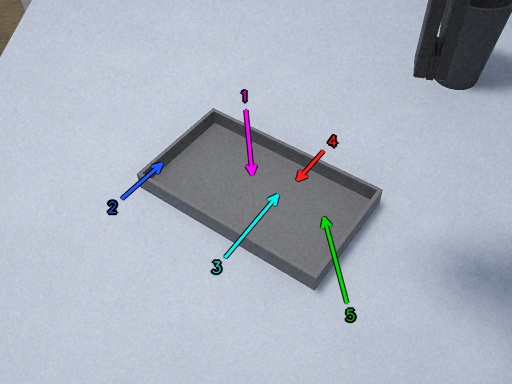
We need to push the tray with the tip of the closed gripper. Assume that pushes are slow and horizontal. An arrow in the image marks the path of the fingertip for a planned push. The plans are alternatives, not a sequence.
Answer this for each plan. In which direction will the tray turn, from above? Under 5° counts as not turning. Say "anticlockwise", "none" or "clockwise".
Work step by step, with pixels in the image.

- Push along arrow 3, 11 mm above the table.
Center of mass: (257, 191)
Path: (225, 256) to (277, 195)
Looking along the push, its line passes 22 mm right of the center of mass.
Pushing on the right turns it counterclockwise.
Answer: anticlockwise

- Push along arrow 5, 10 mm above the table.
Center of mass: (257, 191)
Path: (346, 302) to (324, 218)
Looking along the push, its line passes 59 mm right of the center of mass.
Pushing on the right turns it counterclockwise.
Answer: anticlockwise

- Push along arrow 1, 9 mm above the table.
Center of mass: (257, 191)
Path: (245, 110) to (252, 173)
Looking along the push, its line passes 4 mm right of the center of mass.
The fingertip meets that side 40° from head-on, so it slides along it, and the force ends up right of the center of mass.
That turns it counterclockwise.
Answer: anticlockwise
